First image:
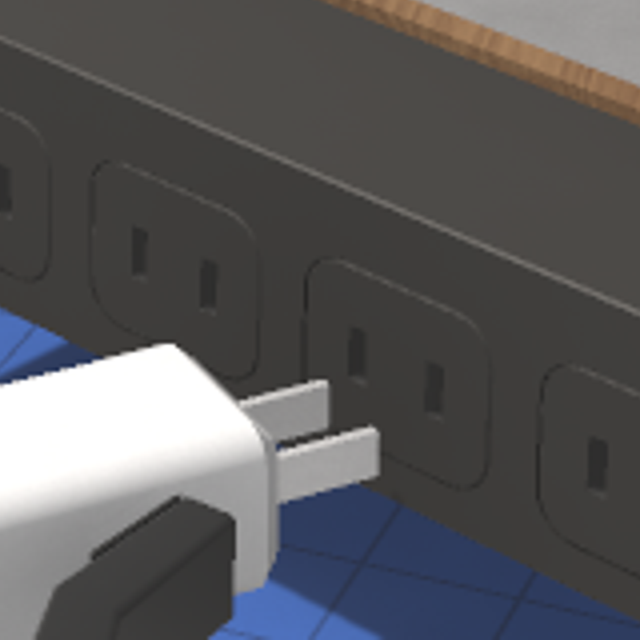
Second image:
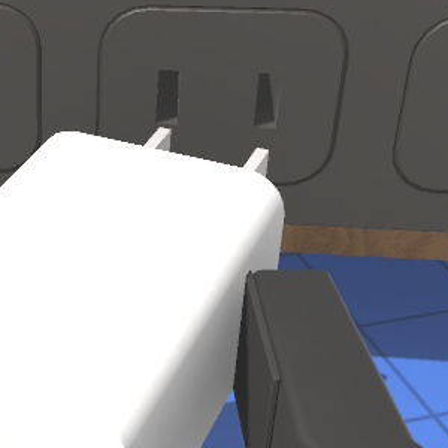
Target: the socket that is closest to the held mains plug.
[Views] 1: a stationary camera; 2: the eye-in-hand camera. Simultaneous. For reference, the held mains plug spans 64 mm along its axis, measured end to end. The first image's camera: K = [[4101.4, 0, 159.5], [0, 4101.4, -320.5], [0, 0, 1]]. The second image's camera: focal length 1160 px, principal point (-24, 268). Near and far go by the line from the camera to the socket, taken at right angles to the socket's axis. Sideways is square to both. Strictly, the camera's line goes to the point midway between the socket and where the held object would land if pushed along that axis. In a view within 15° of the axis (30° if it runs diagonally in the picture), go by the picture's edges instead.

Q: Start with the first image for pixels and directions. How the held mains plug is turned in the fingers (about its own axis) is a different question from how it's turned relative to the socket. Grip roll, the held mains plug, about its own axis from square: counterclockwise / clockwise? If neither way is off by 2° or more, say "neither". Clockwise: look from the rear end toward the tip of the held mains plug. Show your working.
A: Across its tip, its midline runs from (352, 448) to (352, 404)
Square in the fingers, that would run from (352, 448) to (353, 404)
So it's rolled about 0°
Answer: neither
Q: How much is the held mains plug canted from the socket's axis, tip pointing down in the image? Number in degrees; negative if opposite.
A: 12
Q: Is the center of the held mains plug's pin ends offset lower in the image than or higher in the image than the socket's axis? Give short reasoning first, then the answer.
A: Tip at (352, 426), socket at (395, 373)
Gap along the axis ≈ 7.5 mm
Pushed straight in, it lands at (392, 404)
Its miss has a component of 26.2 px down in the image
Scale that way ≈ 8.06 px/mm
Offset = 26.2 / 8.06 = 3.3 mm
Answer: lower
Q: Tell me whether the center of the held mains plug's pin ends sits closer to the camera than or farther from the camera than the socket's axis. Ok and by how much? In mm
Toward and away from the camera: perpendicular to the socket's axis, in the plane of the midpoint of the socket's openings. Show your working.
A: The first image: tip at (352, 426), socket at (395, 373)
The second image: tip at (212, 159), socket at (217, 99)
Let g be the gap along the axis, d the offset away from the first image's camera, and s the offset downward in the first image
s ≈ 3.3 mm
In the first image it looks 7.9 mm out along the axis: 0.74 g + 0.67 d = 7.9
In the second image it looks -0.9 mm across the axis (right is positive): -0.81 d + 0.58 s = -0.9
Solving: g = 7.5 mm, d = 3.5 mm
Answer: 3.5 mm farther
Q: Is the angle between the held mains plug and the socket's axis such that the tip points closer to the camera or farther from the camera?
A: closer
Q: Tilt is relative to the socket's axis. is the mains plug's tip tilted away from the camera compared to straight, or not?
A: no
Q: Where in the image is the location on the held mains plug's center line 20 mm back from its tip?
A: (209, 464)
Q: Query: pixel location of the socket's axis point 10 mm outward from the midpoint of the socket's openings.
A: (342, 401)
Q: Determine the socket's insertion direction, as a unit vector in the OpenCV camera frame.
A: [0.69, -0.24, 0.68]
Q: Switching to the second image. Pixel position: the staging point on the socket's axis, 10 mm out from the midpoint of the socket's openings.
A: (218, 135)
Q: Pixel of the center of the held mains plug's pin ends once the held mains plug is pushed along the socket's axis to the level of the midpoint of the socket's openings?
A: (211, 131)
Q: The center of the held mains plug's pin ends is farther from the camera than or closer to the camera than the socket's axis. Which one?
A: farther
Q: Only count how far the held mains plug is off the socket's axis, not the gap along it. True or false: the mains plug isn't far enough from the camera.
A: False
